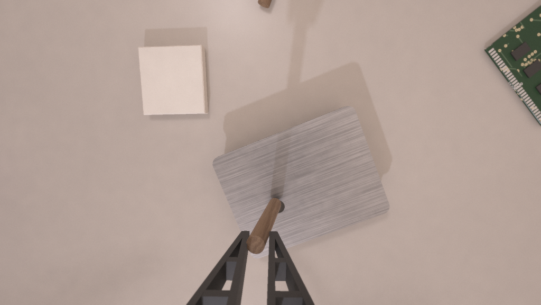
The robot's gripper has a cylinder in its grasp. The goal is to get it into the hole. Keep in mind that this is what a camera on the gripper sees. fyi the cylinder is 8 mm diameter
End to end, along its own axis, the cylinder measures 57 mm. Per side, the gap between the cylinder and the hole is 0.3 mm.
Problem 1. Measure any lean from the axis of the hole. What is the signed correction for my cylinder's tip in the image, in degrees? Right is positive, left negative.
-6°
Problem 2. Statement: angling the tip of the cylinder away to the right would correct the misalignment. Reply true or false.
false
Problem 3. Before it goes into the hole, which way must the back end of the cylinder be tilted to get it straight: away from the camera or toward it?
The back end must be tilted 2° away from the camera.
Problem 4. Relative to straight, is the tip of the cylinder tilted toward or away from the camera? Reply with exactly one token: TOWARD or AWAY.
AWAY
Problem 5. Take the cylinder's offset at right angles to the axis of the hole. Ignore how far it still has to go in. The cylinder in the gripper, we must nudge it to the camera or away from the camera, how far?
Away from the camera, 2.6 mm.
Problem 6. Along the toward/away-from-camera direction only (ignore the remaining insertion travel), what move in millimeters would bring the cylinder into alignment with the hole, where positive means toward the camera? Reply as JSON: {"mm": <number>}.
{"mm": -2.6}
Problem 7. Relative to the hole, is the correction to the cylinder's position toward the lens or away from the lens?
Away from the lens
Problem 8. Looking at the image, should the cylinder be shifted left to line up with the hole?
No
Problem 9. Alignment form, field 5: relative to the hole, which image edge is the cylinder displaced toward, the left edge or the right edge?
Left edge
